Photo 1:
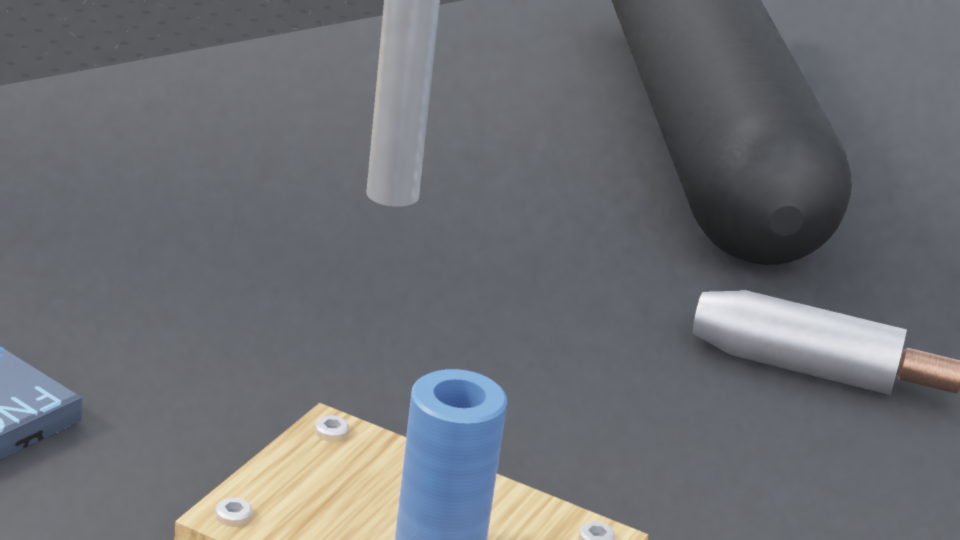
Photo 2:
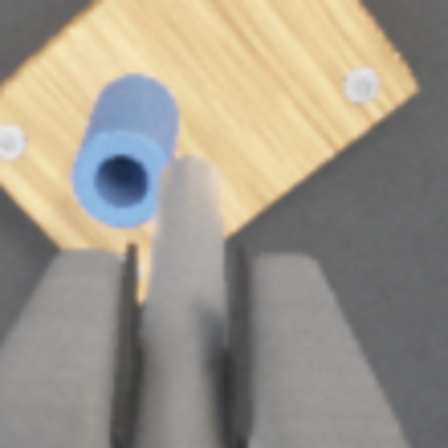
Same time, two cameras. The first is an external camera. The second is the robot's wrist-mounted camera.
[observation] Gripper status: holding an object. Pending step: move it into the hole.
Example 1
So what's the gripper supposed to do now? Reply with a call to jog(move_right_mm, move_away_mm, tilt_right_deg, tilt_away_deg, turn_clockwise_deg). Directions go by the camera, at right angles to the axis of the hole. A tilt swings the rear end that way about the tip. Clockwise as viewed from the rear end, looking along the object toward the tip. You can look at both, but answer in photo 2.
jog(-7.3, 9.6, -1, 0, 0)
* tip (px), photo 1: [392, 194]
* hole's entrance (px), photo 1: [459, 393]
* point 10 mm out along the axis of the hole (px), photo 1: [468, 325]
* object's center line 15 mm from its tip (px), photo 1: [404, 80]
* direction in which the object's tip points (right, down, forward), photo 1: [-0.11, 0.88, 0.47]
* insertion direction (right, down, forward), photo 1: [-0.11, 0.87, 0.48]
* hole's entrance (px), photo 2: [121, 181]
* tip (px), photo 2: [189, 186]
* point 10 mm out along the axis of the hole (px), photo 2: [114, 212]
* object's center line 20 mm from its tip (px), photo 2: [186, 270]
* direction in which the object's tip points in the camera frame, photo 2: [0.03, -0.54, 0.84]
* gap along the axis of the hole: 2.44 cm
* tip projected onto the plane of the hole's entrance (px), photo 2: [195, 113]
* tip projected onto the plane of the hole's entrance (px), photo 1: [375, 363]
